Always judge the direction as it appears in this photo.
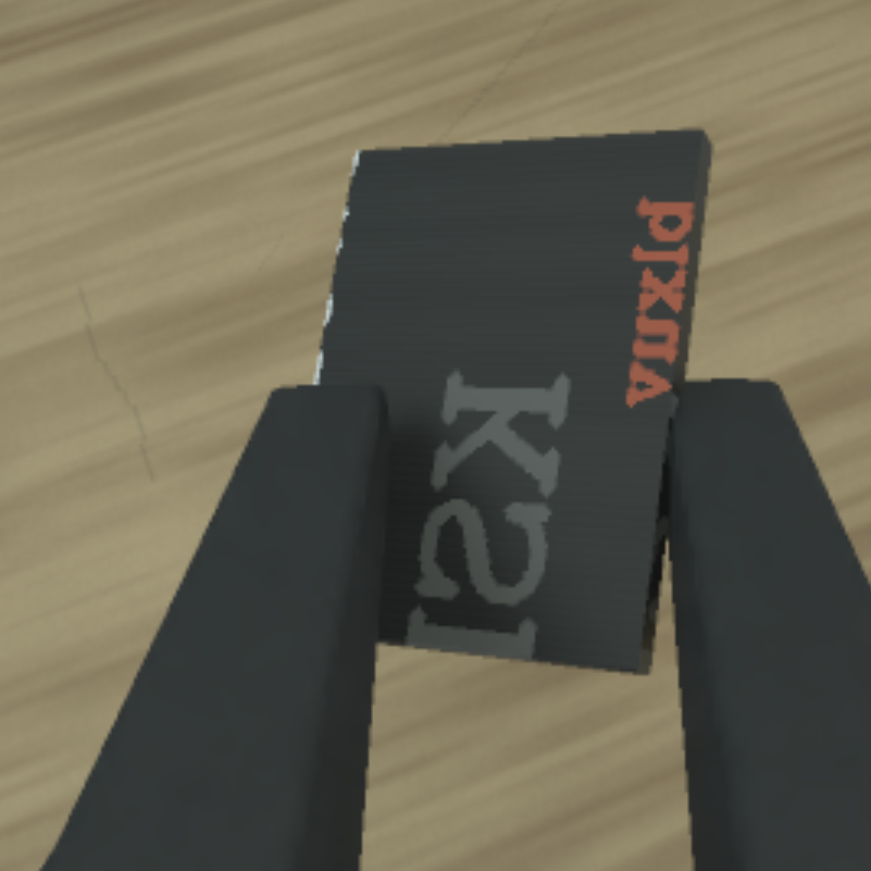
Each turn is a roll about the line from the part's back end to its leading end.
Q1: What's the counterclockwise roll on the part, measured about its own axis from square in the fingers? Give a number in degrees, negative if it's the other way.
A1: 23
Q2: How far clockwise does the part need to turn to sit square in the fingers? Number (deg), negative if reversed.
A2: 23
